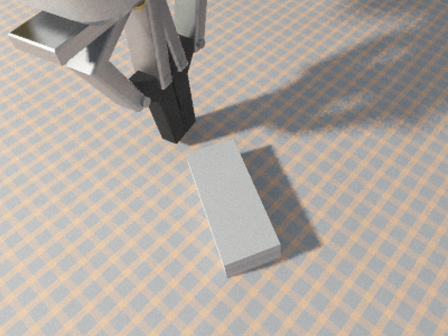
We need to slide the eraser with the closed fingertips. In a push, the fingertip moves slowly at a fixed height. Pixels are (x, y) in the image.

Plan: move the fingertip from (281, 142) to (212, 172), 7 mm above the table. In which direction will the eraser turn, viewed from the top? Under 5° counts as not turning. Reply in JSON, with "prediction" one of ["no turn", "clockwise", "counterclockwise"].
{"prediction": "counterclockwise"}
